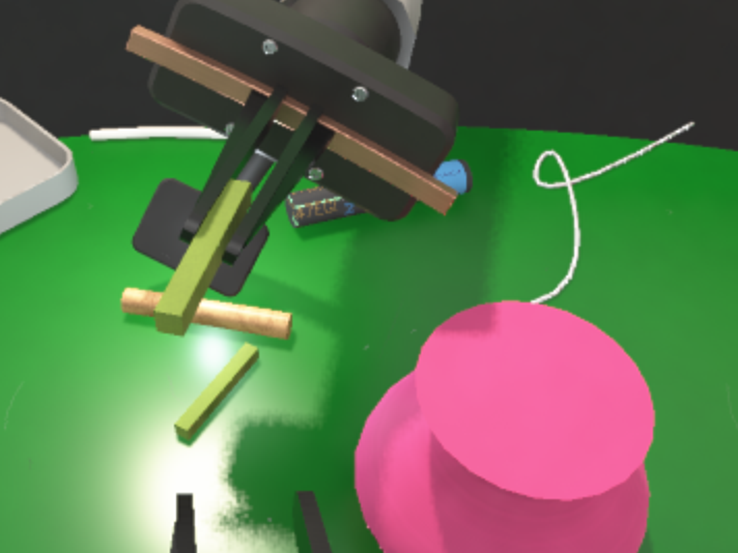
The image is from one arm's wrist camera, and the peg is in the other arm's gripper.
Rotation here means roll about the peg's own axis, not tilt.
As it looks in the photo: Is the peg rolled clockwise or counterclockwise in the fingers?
Counterclockwise

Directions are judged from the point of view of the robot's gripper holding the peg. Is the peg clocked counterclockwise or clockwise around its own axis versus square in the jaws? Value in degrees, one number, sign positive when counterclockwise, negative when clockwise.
-23.1
